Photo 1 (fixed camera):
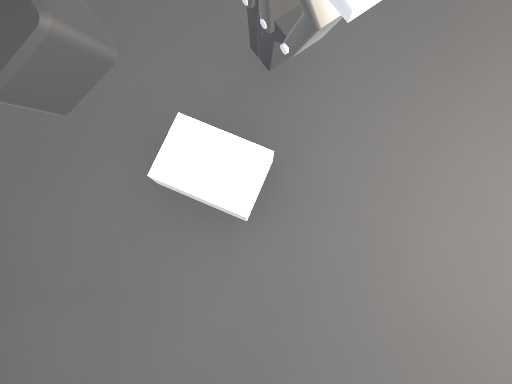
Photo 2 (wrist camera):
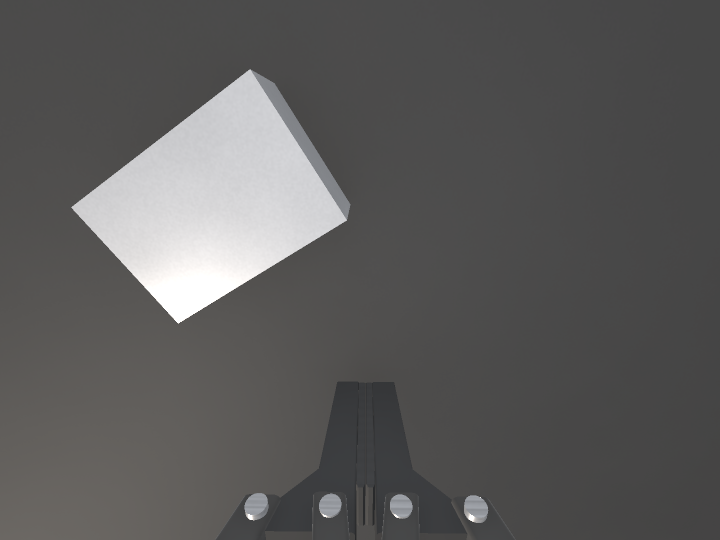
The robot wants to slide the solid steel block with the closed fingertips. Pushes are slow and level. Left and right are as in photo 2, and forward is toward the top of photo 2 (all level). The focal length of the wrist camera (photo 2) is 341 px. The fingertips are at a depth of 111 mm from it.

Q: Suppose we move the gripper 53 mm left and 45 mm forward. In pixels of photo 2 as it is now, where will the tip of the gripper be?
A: (176, 267)

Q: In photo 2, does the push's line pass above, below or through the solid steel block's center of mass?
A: Below it

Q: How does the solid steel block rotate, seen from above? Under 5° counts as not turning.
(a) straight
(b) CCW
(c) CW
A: c

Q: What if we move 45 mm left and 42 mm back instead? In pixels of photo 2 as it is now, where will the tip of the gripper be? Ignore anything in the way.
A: (244, 486)
